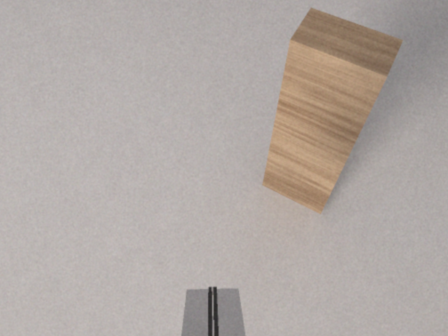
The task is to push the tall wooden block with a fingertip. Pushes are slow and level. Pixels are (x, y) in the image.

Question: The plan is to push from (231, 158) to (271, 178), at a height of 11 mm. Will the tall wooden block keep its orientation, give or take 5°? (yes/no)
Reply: no
